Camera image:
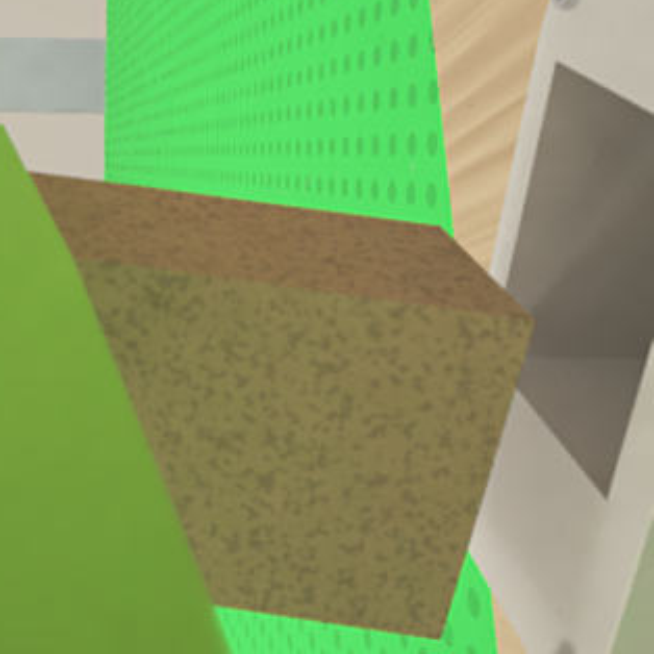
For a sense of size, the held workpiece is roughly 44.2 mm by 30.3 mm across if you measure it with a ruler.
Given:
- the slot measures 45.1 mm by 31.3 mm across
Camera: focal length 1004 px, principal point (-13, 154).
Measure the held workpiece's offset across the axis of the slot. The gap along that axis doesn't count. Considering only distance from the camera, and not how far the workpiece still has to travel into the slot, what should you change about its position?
Move it closer to the camera
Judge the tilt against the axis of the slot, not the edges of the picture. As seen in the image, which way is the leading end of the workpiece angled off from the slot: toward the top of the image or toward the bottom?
bottom
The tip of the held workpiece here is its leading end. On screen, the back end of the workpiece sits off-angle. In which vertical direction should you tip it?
Down
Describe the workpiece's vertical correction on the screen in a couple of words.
Move it up
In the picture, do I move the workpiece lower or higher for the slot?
Move it higher in the picture.
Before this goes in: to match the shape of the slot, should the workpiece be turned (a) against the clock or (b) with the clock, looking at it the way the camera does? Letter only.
b
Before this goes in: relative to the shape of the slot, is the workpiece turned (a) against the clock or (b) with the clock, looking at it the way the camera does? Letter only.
a
